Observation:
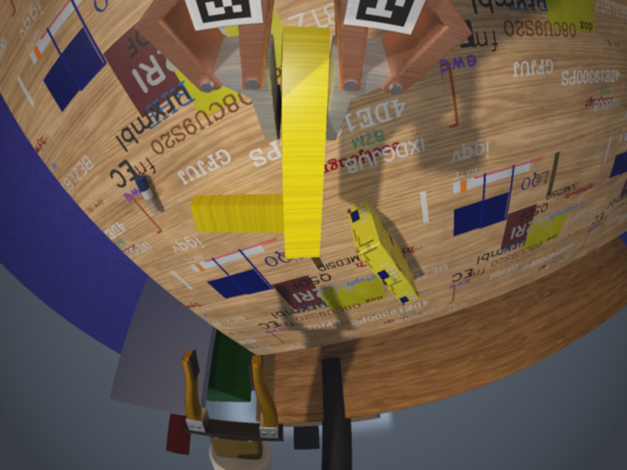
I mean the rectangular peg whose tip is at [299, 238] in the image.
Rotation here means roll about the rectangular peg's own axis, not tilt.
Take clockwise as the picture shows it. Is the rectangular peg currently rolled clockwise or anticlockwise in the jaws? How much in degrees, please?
5° anticlockwise

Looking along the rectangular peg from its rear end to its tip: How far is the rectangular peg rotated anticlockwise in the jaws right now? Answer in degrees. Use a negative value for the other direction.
+5

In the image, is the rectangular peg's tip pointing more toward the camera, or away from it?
away
